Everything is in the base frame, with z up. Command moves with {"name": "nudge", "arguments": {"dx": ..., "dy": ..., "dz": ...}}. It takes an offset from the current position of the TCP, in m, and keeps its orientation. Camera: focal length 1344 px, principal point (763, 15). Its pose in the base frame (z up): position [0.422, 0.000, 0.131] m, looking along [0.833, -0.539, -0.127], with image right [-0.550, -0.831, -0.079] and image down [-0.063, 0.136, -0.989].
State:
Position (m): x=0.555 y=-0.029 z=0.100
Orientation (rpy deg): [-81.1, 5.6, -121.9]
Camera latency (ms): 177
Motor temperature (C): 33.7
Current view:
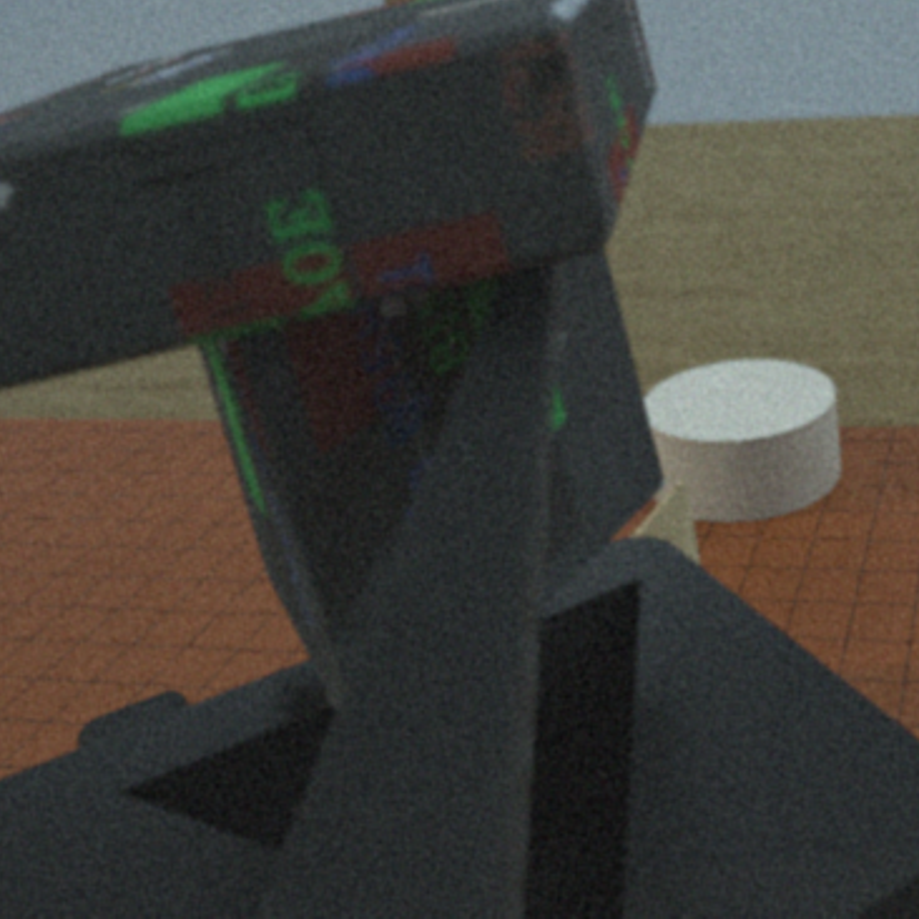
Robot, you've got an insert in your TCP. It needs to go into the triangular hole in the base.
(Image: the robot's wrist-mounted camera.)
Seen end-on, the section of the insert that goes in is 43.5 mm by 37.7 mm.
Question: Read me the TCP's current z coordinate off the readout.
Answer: 0.100 m
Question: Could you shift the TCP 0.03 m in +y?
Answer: {"name": "nudge", "arguments": {"dx": 0.000, "dy": 0.030, "dz": 0.000}}
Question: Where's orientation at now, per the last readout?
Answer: [-81.1, 5.6, -121.9]
